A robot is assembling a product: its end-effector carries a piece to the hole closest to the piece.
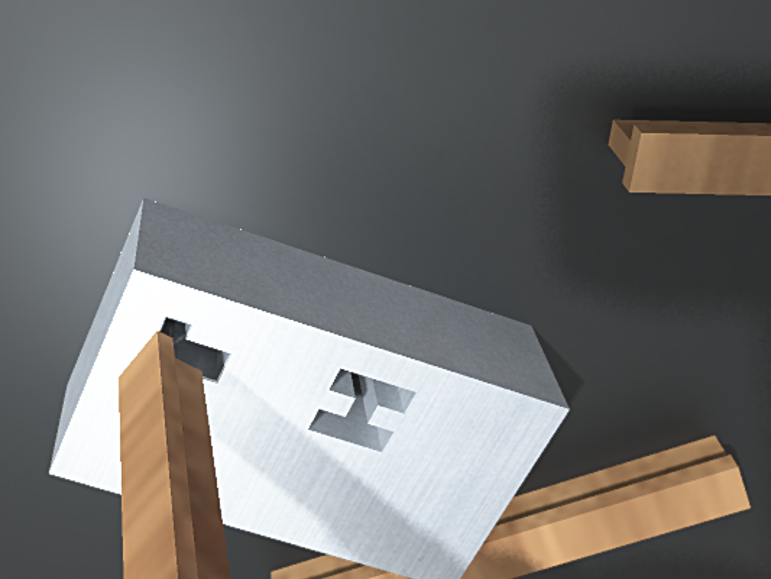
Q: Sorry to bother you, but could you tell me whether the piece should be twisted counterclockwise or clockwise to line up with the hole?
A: Counterclockwise

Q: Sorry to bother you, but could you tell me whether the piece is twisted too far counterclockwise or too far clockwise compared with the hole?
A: Clockwise

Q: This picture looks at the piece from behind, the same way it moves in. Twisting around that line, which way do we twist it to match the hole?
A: Counterclockwise.

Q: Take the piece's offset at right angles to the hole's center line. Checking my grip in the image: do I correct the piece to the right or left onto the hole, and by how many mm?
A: Right, 3.3 mm

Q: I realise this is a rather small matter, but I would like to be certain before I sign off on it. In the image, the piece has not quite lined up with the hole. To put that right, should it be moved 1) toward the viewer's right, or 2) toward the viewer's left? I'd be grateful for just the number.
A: 1

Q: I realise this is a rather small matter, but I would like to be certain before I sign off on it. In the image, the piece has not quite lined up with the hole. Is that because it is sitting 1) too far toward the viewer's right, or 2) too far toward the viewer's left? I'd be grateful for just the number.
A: 2

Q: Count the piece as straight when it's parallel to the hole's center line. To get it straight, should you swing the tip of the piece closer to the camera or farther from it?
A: farther

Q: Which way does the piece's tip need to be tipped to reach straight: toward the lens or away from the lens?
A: Away from the lens, by 2°.

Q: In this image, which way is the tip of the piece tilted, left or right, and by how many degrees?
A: Left, 7 degrees

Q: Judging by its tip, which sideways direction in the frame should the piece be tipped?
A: Right

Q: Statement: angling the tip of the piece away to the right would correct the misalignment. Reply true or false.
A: true
